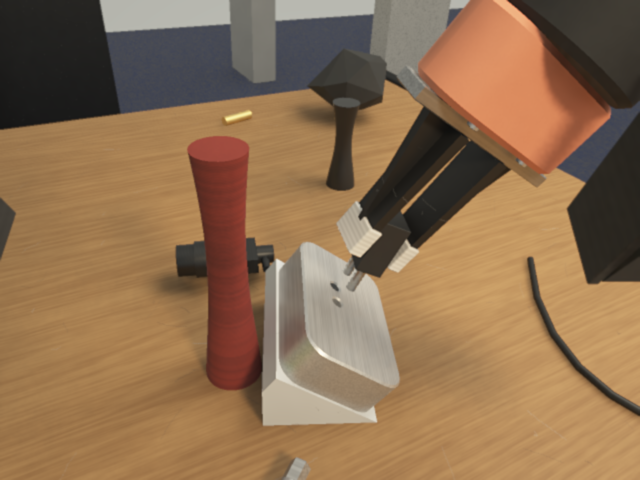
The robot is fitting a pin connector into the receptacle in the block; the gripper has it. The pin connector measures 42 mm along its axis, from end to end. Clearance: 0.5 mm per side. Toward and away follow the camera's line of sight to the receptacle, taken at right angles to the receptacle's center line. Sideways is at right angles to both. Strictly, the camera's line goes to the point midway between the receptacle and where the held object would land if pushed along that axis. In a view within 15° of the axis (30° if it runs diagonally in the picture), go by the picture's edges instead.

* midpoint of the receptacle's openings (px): (336, 293)
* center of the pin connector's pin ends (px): (348, 280)
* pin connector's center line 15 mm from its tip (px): (363, 257)
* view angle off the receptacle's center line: 62.0°
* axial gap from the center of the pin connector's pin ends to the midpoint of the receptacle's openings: 9.9 mm
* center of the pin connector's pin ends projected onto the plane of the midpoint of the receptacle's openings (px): (336, 293)
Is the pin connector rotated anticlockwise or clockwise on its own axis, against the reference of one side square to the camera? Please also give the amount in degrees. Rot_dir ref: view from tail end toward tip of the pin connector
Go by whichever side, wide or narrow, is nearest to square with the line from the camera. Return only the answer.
28.0° anticlockwise
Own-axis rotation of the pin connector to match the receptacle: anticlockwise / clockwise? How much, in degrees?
2.2° clockwise
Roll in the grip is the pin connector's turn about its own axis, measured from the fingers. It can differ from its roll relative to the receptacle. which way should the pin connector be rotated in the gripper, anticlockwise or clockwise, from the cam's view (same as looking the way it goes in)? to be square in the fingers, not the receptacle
anticlockwise
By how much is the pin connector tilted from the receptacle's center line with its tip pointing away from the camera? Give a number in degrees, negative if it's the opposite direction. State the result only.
+5.2
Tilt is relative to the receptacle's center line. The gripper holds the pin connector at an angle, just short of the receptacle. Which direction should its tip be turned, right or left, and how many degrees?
Left, 9.7 degrees
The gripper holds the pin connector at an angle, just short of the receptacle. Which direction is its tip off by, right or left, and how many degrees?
Right, 9.7 degrees
